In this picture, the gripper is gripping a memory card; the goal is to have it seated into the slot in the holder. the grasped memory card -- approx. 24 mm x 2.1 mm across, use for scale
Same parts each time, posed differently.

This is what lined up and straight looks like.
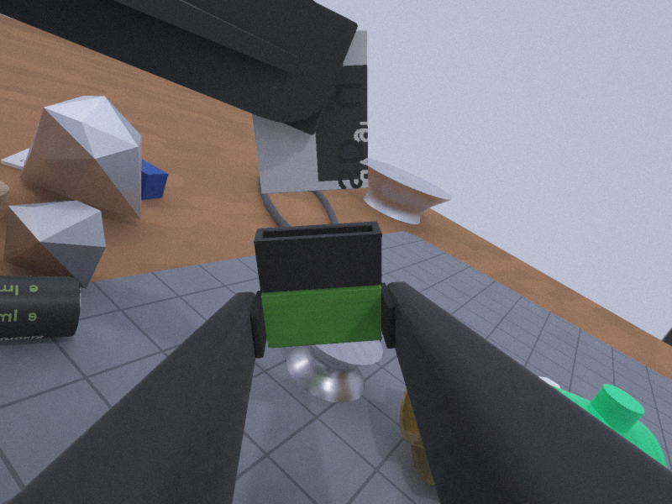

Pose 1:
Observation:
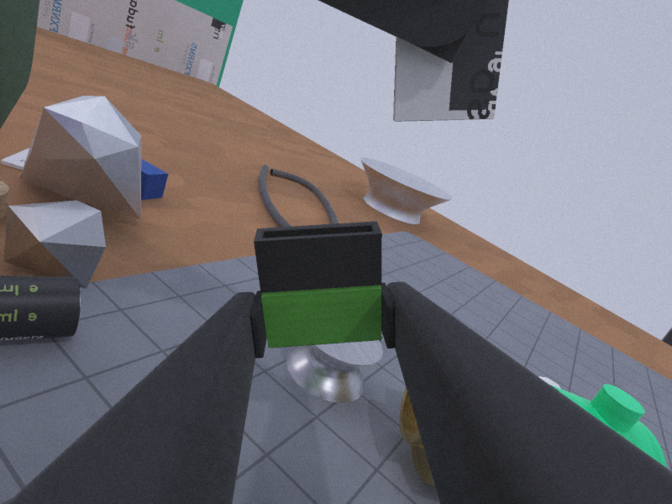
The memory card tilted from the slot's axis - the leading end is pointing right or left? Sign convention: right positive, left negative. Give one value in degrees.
-1.0
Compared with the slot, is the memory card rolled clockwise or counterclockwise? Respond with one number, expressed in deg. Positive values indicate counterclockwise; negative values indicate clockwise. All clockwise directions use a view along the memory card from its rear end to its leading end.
0.3
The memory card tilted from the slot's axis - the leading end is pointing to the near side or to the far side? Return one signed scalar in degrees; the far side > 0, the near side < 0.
-2.6
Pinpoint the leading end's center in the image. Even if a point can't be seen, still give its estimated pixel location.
(443, 120)
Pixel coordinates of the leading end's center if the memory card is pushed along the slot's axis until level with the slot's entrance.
(437, 207)

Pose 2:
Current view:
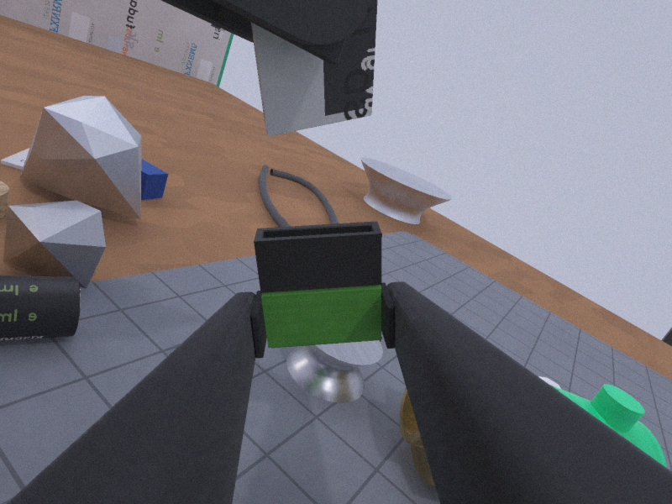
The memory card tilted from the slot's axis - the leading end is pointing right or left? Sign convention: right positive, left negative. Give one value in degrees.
-0.5
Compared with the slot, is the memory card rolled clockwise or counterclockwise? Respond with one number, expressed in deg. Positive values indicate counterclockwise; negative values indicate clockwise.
17.3
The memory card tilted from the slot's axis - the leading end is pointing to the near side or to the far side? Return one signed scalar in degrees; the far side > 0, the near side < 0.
18.7
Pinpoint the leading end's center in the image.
(320, 123)
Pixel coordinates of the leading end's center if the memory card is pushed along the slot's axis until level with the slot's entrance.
(325, 225)

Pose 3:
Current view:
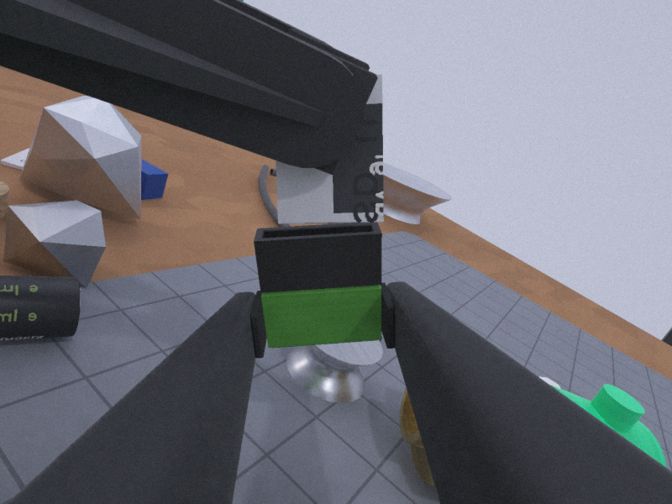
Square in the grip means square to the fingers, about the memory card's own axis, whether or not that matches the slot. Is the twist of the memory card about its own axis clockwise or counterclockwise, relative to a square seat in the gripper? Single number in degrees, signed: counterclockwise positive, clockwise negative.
-9.9
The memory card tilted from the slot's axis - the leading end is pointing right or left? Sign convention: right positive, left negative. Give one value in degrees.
-1.9
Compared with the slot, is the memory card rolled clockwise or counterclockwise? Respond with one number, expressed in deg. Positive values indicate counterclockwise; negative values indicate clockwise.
-9.1
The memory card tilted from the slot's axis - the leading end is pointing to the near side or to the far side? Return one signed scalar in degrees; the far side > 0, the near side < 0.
-20.4
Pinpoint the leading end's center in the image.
(330, 223)
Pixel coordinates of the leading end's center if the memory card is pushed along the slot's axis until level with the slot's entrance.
(331, 236)

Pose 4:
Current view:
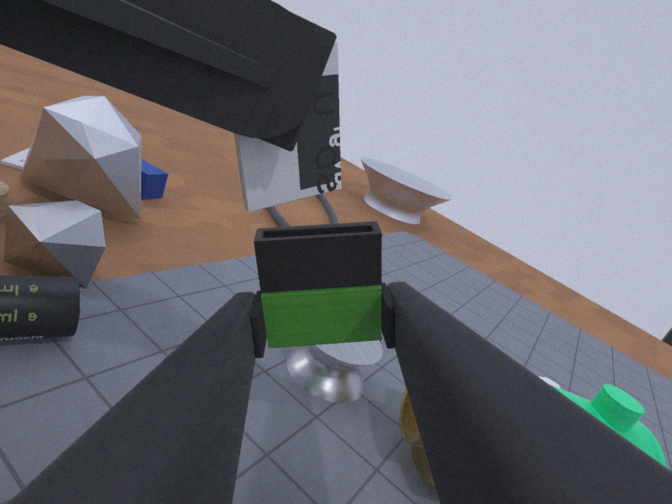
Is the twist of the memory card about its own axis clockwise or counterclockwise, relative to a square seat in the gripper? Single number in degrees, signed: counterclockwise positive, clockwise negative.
30.1
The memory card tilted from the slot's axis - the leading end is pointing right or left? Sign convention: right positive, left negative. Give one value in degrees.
-0.4
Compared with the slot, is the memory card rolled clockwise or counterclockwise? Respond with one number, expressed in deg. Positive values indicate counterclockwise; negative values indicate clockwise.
30.1
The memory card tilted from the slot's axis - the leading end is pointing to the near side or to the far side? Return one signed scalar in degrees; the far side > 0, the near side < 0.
2.1
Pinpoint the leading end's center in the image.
(295, 198)
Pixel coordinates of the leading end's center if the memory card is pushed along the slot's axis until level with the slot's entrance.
(298, 232)
